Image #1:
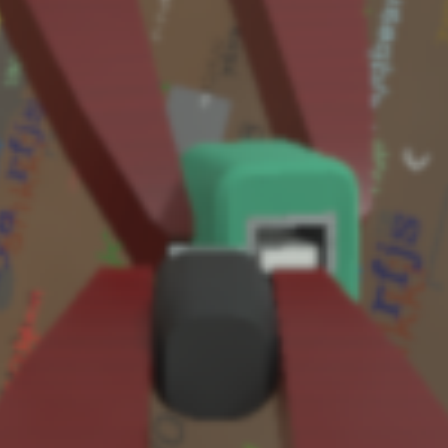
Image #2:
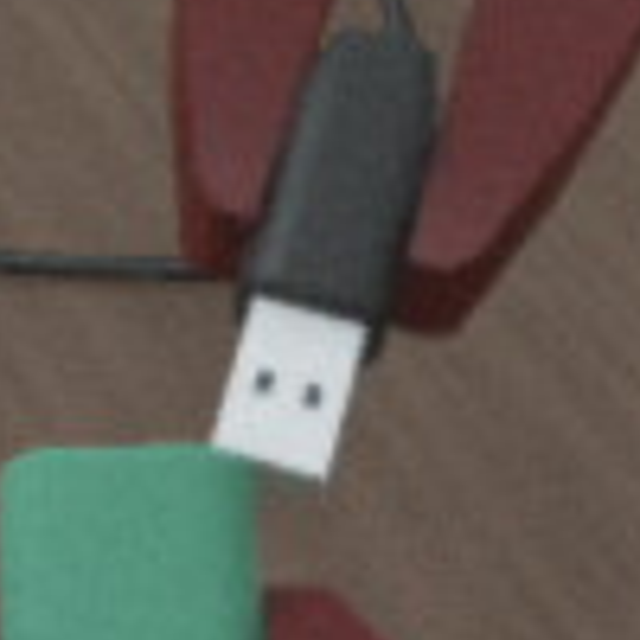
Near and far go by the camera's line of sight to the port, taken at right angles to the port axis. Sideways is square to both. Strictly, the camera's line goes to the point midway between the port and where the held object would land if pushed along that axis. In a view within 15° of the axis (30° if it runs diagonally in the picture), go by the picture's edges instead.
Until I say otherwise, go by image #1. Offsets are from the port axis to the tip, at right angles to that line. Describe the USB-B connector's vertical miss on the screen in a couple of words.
Too far down

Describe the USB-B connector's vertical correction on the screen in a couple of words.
Move it up

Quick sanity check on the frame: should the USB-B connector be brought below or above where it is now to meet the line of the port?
Above

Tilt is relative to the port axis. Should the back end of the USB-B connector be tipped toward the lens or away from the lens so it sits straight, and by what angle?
Away from the lens, 16°

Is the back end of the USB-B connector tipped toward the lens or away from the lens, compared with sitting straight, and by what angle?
Toward the lens, 16°

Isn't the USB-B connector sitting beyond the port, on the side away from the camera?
No

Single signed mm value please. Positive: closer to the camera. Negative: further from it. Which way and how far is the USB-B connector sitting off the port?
8

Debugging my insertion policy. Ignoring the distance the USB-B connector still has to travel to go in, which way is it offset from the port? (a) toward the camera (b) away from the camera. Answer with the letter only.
a
